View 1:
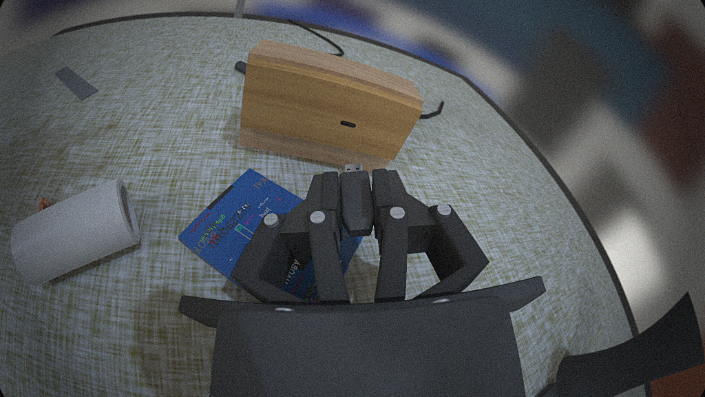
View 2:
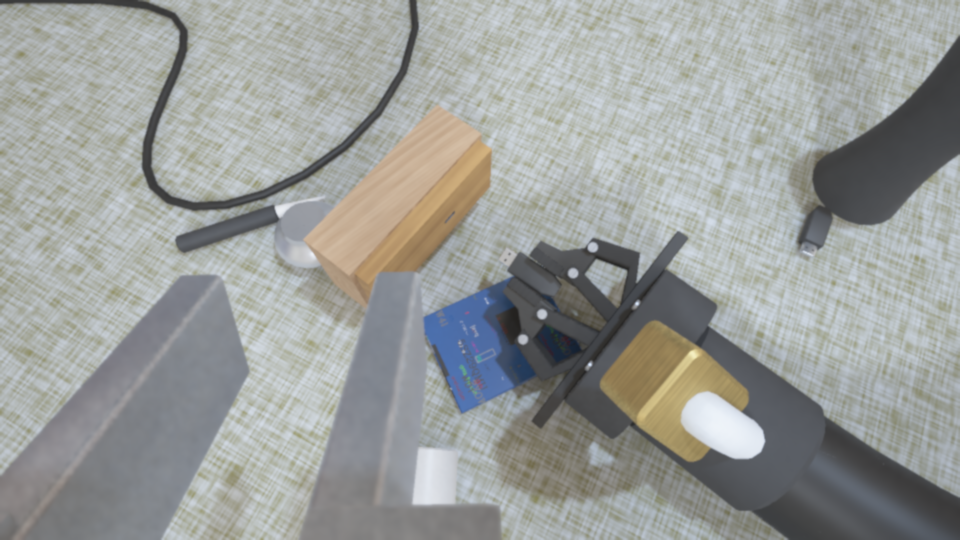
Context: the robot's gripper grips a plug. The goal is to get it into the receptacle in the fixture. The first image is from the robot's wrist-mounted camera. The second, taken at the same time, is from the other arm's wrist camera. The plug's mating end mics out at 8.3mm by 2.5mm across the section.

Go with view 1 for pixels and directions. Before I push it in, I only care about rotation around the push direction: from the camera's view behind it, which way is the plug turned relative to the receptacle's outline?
Counterclockwise
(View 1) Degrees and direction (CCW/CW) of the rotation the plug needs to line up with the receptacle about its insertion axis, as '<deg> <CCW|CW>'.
22 CW
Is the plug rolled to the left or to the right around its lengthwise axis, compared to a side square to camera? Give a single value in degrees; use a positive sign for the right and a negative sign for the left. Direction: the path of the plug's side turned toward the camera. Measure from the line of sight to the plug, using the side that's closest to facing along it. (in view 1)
2
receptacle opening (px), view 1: (348, 124)
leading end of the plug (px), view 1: (352, 165)
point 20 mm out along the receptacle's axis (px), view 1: (350, 147)
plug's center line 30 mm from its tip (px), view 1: (359, 225)
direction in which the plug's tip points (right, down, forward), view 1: [-0.08, -0.78, 0.62]
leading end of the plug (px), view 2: (502, 253)
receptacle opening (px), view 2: (449, 217)
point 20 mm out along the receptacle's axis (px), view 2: (480, 238)
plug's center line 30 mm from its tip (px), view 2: (552, 287)
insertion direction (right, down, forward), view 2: [-0.79, -0.57, 0.22]
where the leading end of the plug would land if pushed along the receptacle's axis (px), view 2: (449, 216)
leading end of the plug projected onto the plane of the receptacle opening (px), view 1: (348, 123)
